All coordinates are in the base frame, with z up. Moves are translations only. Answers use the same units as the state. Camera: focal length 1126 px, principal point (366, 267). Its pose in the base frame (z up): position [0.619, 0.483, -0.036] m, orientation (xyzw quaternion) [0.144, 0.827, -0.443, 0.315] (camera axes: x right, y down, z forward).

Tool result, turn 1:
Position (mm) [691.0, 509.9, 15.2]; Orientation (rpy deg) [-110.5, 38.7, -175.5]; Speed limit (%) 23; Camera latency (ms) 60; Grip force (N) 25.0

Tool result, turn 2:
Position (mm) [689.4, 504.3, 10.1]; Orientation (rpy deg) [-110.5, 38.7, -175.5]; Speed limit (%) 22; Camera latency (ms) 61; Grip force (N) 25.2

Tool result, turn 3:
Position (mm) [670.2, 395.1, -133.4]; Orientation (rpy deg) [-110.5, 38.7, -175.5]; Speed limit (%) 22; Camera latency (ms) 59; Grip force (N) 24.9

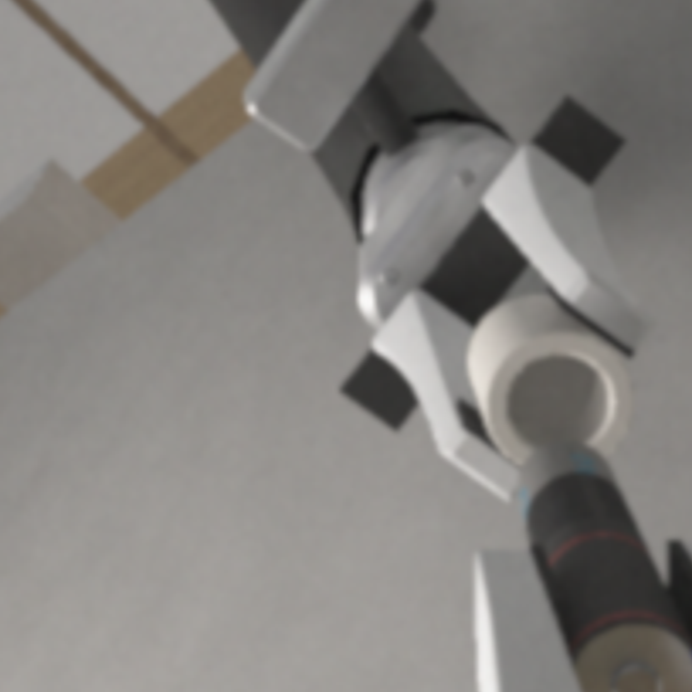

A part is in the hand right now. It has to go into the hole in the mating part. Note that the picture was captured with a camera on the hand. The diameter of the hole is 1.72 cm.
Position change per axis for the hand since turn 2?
[-19.2, -109.2, -143.5]
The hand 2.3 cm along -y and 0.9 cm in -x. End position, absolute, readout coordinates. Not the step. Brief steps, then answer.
Now at [670.2, 395.1, -133.4]
Move by [-9.0, -23.0, 0.0]
x: 670.2 - 9.0 = 661.2
y: 395.1 - 23.0 = 372.1
z: -133.4 + 0.0 = -133.4
=> [661.2, 372.1, -133.4]
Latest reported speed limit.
22%
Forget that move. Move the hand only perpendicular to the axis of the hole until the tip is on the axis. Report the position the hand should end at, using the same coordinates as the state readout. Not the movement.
[665.1, 393.3, -133.0]
